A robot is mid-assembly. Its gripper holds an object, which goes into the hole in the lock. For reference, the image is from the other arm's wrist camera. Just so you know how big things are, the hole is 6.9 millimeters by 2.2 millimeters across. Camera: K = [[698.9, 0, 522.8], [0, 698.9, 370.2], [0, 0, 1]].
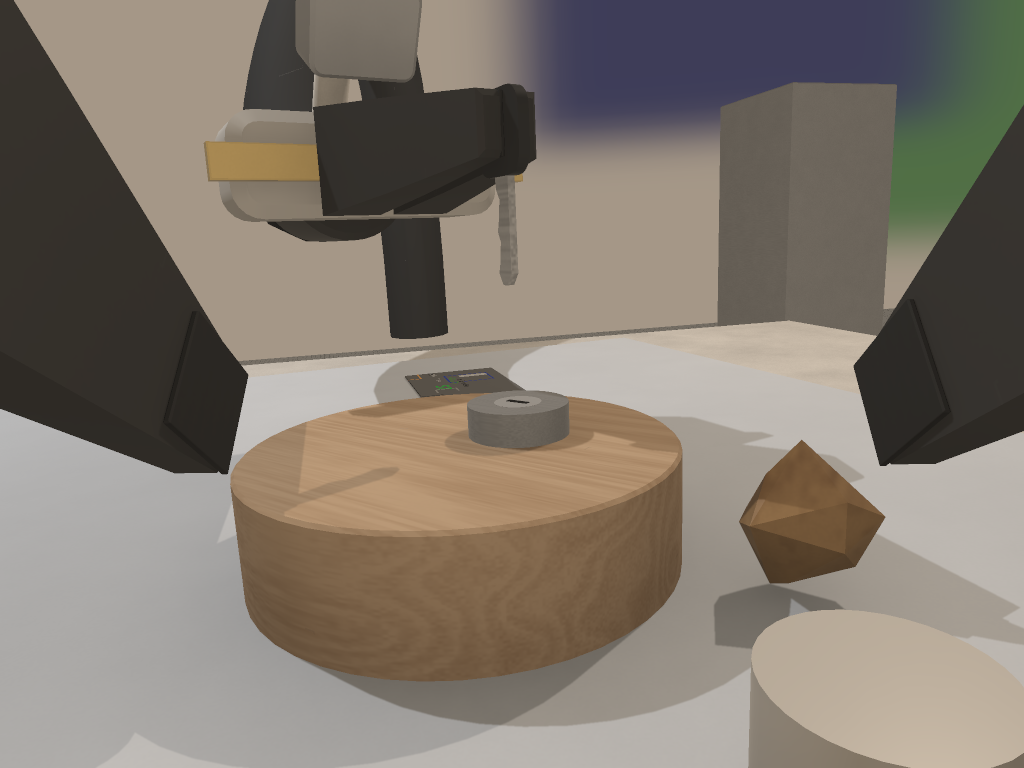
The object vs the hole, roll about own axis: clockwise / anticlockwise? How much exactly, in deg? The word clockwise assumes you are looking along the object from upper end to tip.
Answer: 25° clockwise

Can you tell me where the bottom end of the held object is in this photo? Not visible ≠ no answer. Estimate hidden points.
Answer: (508, 284)

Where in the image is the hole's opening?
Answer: (517, 401)

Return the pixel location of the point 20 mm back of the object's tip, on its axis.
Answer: (505, 205)

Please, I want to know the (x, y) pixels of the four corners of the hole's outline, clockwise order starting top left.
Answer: (504, 401), (509, 399), (530, 402), (526, 404)

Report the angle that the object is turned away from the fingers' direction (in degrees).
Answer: 90

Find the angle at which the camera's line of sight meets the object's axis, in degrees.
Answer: 86

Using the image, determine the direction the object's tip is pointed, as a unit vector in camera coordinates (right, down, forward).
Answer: [0.04, 0.98, 0.19]

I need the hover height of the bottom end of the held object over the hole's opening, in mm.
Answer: 31.2

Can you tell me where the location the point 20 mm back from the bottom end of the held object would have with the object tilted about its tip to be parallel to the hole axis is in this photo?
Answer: (505, 205)

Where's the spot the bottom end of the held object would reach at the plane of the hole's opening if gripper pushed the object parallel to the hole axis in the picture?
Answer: (513, 402)
